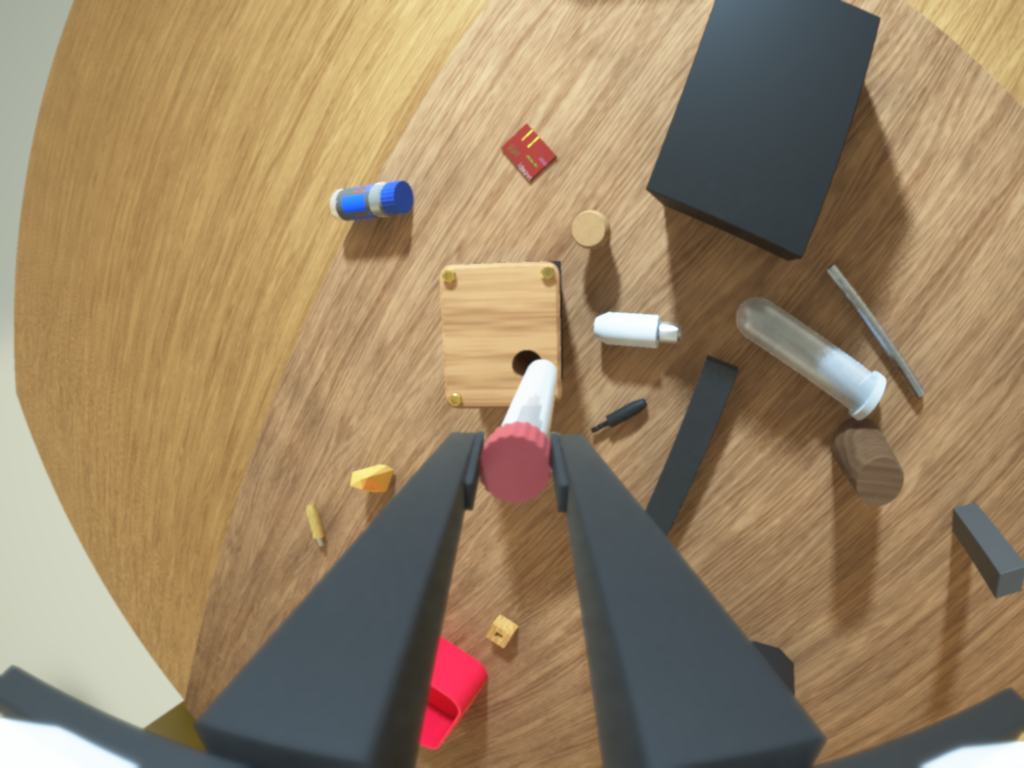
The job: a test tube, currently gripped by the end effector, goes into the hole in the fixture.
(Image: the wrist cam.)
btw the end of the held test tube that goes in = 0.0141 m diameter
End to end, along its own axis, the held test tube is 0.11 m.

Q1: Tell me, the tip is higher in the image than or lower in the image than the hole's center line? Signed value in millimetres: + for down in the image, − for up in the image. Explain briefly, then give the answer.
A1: Tip at [542, 374], hole at [527, 364]
Gap along the axis ≈ 26.5 mm
Pushed straight in, it lands at [543, 364]
Its miss has a component of 1.2 px up in the image
Scale that way ≈ 1.98 px/mm
Offset = 1.2 / 1.98 = 0.6 mm
=> -0.6

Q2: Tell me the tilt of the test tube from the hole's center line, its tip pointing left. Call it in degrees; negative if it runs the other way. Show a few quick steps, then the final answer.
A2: Tip at [542, 374]
50 mm back along its center line: [533, 404]
If it were straight, that would be at [537, 404]
The difference has a component of 4.3 px left
At about 2.87 px/mm, that's 4.3 / 2.87 = 1.5 mm
Its rear end leans asin(1.5 / 50) = 2° that way, so its tip points right
=> -2

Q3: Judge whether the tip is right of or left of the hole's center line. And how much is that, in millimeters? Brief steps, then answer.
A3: Tip at [542, 374], hole at [527, 364]
Gap along the axis ≈ 26.5 mm
Pushed straight in, it lands at [543, 364]
Its miss has a component of 16.4 px right
Scale that way ≈ 2.02 px/mm
Offset = 16.4 / 2.02 = 8.1 mm
=> right, 8.1 mm
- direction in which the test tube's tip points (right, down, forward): [0.12, -0.22, 0.97]
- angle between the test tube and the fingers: 6°
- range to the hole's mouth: 25.2 cm
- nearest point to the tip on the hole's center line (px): [523, 375]
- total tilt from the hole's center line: 2°
